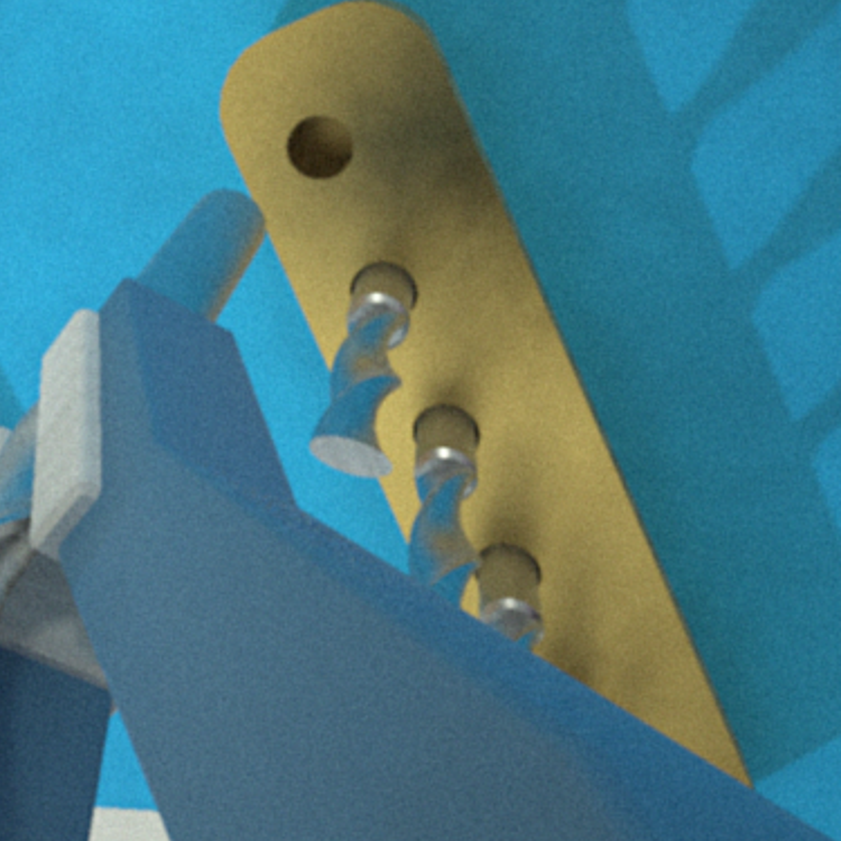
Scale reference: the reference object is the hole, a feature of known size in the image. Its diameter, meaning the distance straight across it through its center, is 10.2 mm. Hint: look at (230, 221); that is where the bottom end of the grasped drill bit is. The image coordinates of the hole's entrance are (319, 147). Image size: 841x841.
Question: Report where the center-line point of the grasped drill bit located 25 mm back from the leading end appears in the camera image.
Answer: (162, 319)

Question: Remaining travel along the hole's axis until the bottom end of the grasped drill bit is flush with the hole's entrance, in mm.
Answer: Hard to tell when looking along the axis: roughly 41 to 57 mm. A look from the side would help.

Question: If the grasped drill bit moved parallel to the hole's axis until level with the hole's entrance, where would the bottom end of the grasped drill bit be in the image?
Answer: (287, 152)

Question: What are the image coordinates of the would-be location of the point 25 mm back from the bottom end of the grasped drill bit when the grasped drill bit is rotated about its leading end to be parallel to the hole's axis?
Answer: (174, 289)

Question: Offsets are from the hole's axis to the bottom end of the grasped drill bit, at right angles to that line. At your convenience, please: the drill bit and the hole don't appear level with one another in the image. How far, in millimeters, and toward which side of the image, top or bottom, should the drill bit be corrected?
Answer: Toward the top, 1 mm

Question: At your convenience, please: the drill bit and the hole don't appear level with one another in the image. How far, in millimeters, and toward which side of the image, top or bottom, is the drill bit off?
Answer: Toward the bottom, 1 mm

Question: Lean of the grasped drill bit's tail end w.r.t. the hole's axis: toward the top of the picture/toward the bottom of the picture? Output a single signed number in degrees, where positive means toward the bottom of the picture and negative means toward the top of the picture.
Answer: +7

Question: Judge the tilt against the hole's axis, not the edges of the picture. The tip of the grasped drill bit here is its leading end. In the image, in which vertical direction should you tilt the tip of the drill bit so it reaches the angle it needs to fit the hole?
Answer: Down

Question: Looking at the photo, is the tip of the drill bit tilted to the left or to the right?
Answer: To the right.

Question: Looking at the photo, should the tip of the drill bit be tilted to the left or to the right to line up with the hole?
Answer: To the left.
